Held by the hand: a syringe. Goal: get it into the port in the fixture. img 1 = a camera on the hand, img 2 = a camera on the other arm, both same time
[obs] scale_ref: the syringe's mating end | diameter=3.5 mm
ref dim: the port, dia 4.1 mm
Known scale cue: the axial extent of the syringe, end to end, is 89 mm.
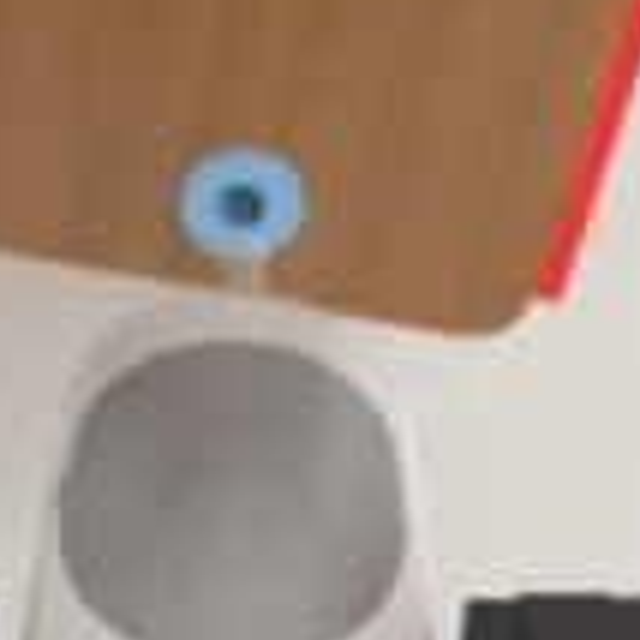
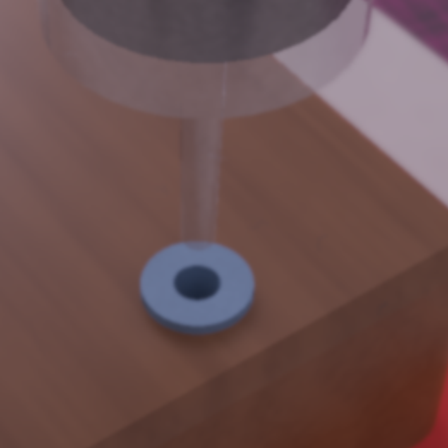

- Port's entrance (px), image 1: (241, 206)
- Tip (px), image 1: (240, 244)
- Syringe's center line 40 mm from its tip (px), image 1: (229, 618)
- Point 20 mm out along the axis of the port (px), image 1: (237, 355)
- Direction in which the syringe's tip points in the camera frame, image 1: [0.01, -0.44, 0.90]
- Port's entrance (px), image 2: (197, 282)
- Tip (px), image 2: (198, 237)
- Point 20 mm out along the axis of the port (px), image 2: (201, 107)
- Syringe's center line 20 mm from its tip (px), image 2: (203, 48)
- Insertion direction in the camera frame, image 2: [0.03, 0.60, 0.80]
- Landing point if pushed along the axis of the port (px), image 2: (197, 282)
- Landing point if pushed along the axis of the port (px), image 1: (241, 206)
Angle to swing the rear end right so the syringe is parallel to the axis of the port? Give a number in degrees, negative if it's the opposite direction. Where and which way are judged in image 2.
0
